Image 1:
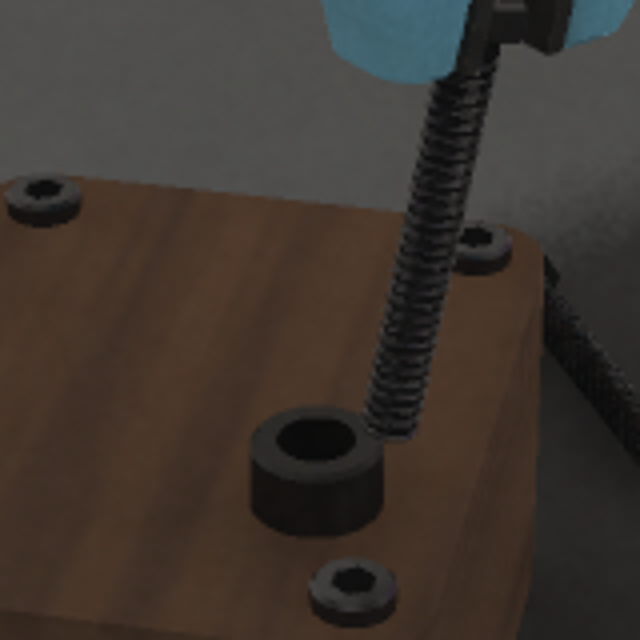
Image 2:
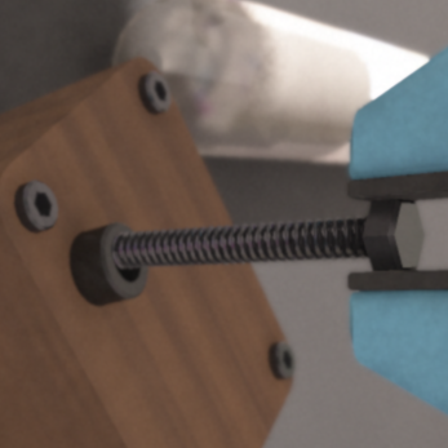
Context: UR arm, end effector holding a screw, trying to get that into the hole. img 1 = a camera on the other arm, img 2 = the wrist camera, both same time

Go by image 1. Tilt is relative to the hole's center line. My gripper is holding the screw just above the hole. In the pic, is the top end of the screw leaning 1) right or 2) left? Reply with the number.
1

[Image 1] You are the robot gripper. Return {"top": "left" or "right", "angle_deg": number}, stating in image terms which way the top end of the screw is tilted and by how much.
{"top": "right", "angle_deg": 10}

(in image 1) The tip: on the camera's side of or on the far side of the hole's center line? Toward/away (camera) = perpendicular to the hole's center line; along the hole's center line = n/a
camera's side

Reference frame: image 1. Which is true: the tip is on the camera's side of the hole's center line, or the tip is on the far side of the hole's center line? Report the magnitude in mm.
camera's side, 5 mm

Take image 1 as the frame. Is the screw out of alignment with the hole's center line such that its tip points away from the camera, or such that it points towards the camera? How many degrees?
towards, 5°

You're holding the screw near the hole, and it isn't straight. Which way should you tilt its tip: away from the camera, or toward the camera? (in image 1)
away
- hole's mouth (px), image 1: (316, 439)
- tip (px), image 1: (388, 429)
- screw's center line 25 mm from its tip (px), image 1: (461, 87)
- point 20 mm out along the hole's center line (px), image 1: (315, 183)
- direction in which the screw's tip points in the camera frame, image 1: [-0.20, 0.86, 0.46]
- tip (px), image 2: (121, 250)
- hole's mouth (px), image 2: (127, 259)
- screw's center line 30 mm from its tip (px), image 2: (386, 236)
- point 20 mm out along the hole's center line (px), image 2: (282, 218)
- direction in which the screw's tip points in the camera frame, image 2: [-0.73, 0.00, 0.69]
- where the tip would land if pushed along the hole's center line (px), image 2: (92, 258)
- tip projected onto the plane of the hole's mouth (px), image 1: (387, 478)

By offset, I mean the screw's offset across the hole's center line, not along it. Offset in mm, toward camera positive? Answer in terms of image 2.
7 mm

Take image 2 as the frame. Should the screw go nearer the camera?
No
